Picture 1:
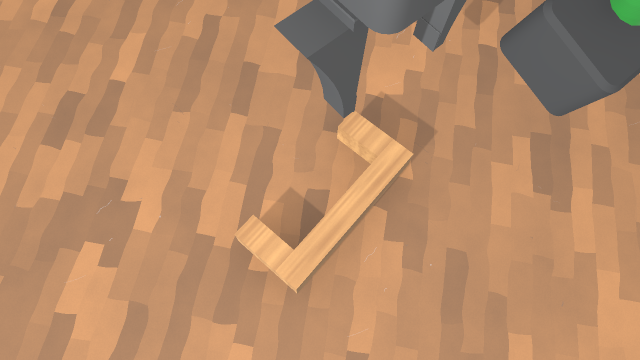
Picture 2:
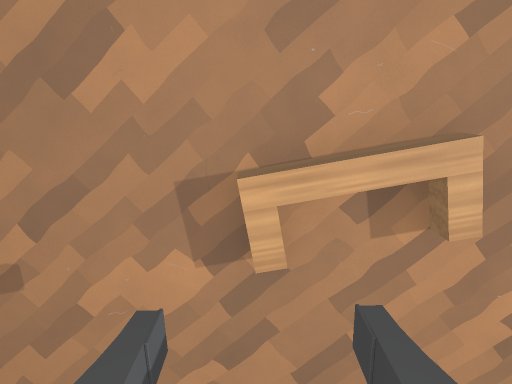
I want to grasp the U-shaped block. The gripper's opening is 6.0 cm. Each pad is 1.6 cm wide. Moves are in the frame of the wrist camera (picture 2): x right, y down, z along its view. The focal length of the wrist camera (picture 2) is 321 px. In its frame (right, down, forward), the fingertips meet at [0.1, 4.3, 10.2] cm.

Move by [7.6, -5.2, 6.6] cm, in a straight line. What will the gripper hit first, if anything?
The U-shaped block

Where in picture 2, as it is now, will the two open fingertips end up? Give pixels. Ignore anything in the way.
[346, 176] and [460, 173]

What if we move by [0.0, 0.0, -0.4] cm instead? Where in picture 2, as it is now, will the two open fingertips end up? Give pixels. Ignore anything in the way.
[162, 334] and [357, 330]

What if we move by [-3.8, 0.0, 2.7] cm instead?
[90, 301] and [239, 298]
